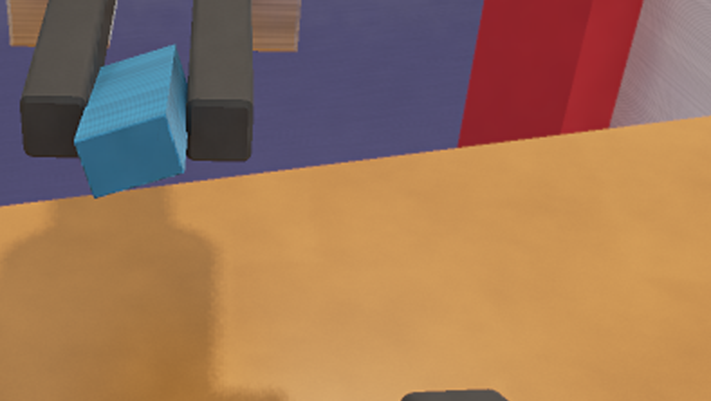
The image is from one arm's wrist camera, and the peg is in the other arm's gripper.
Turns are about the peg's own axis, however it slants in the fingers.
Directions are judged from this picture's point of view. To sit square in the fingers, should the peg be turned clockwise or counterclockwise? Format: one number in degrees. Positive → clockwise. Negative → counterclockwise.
18.0
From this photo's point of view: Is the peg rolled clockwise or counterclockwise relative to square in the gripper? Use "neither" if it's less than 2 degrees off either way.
Counterclockwise
